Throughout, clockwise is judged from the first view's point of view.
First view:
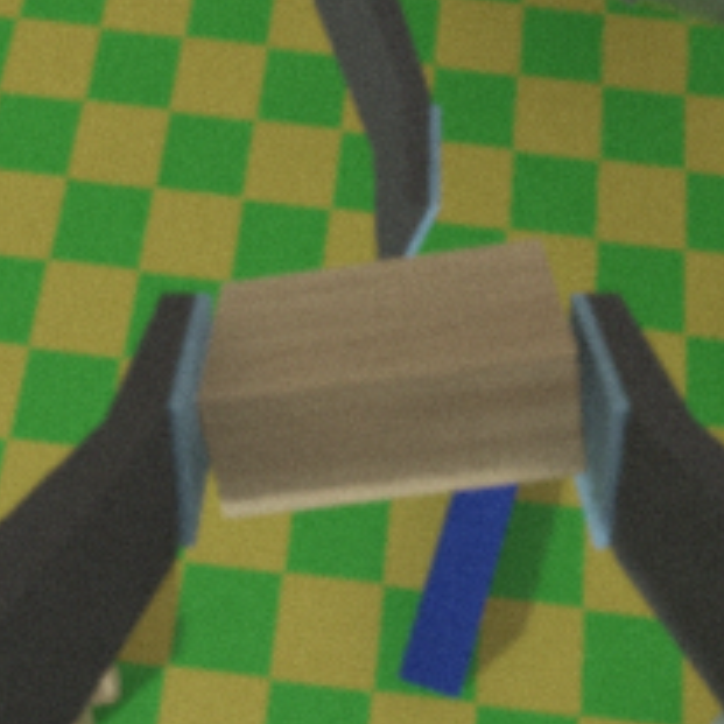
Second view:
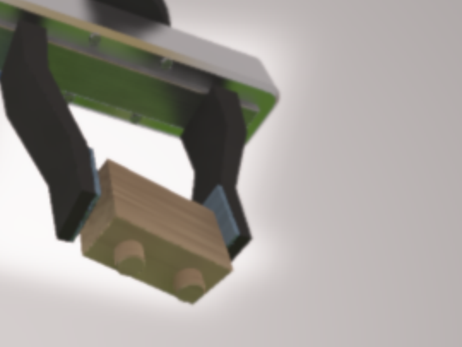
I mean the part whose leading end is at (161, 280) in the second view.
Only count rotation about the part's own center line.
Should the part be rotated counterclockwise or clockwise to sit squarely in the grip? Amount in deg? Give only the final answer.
clockwise, 9°

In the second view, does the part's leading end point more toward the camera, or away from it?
toward

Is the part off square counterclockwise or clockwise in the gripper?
counterclockwise
